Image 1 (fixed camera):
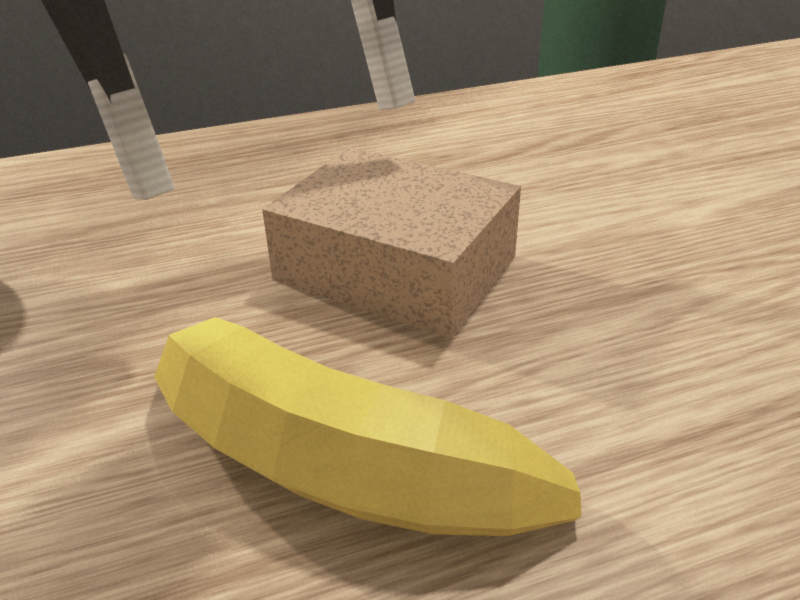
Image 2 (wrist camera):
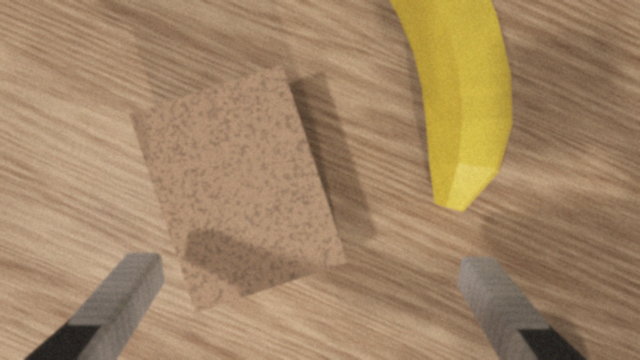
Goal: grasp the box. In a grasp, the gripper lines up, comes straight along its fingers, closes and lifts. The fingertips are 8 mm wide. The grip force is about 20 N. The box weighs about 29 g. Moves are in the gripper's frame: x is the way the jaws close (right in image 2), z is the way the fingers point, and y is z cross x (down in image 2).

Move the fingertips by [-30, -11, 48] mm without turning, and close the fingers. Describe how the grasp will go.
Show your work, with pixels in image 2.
Open fingertips: [129, 176] and [345, 179]
Their height above the table: 8 mm
Way in: clear.
The fingers overlap it by 24 mm from their tips.
Width at the pads: 62 mm
Once gripped, the pads press on it about 15° from head-on.
Weight: about 29 g
Center of mass: [246, 187]
The pads can hold that.
Answer: It's held firmly, and lifts cleanly.

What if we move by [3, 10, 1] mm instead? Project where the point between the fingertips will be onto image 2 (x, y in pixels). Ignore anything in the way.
[321, 294]

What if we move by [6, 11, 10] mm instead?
[331, 282]

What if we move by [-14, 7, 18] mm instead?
[272, 258]

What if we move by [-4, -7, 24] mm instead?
[301, 213]
